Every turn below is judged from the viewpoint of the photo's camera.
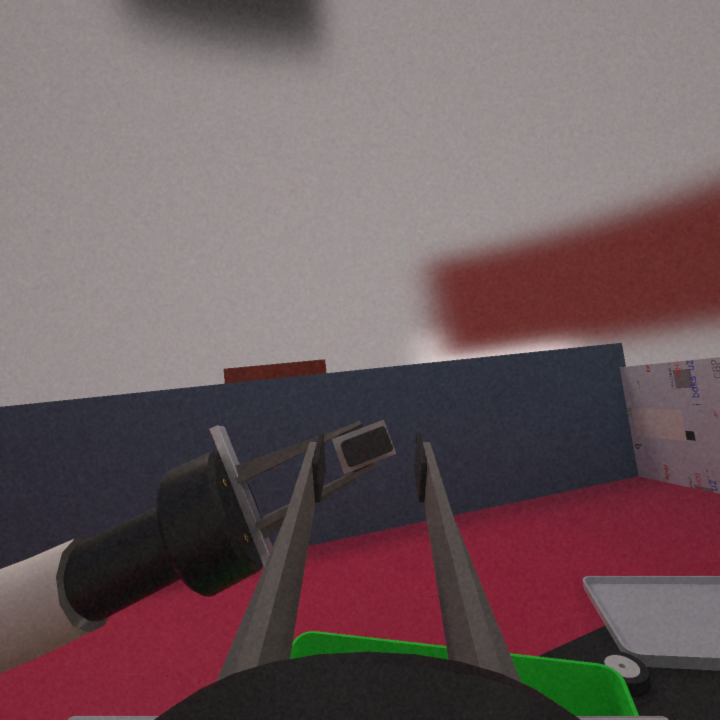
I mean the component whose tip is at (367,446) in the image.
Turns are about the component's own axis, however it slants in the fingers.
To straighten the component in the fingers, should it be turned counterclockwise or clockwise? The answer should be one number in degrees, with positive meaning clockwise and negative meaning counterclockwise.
-5.2
